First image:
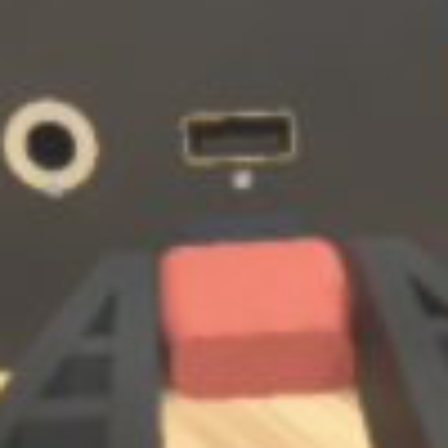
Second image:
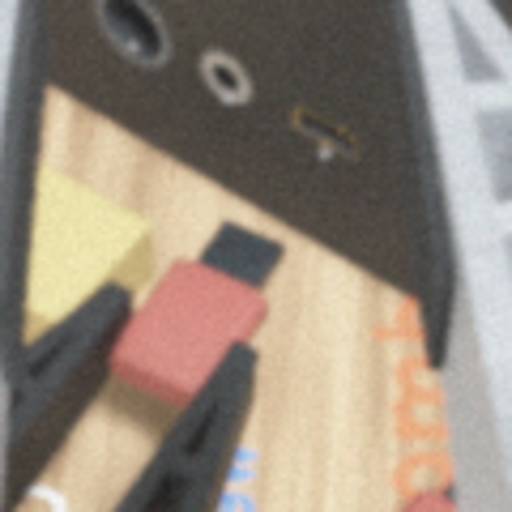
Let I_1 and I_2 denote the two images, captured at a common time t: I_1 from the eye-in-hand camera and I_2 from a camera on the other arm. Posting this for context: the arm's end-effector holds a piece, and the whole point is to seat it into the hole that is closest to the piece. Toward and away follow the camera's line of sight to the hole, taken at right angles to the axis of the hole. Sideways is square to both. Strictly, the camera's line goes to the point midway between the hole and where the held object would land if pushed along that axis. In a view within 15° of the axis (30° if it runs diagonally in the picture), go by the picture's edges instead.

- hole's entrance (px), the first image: (238, 137)
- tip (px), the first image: (241, 235)
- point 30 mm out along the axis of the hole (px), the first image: (205, 225)
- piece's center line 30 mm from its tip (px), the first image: (259, 344)
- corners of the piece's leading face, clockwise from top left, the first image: (185, 218), (297, 212), (297, 251), (187, 257)
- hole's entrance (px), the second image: (326, 133)
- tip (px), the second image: (255, 237)
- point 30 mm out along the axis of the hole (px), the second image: (223, 235)
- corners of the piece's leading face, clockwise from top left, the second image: (224, 216), (286, 243), (285, 259), (224, 232)
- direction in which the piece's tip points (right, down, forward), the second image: [0.48, -0.59, 0.65]
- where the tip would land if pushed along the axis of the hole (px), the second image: (339, 152)
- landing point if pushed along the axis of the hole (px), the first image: (266, 160)

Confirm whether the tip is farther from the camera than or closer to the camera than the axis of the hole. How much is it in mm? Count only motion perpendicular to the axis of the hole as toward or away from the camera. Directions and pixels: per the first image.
farther, 2 mm

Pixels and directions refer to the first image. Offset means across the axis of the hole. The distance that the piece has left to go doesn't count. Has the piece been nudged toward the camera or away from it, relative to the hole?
Away from it

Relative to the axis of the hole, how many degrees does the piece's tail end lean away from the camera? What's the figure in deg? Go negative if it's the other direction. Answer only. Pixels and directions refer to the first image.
-4

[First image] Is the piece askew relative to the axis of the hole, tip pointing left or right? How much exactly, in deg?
left, 9 degrees

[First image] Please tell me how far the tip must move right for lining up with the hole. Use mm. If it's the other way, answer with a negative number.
-4

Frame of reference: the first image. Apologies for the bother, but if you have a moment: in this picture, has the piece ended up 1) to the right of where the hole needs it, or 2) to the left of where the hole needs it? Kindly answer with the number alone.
1

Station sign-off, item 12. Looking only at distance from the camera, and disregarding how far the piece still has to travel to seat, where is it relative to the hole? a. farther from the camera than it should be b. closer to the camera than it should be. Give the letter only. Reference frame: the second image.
a

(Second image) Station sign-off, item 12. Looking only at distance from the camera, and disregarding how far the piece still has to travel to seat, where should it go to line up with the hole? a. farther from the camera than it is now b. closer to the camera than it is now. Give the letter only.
b
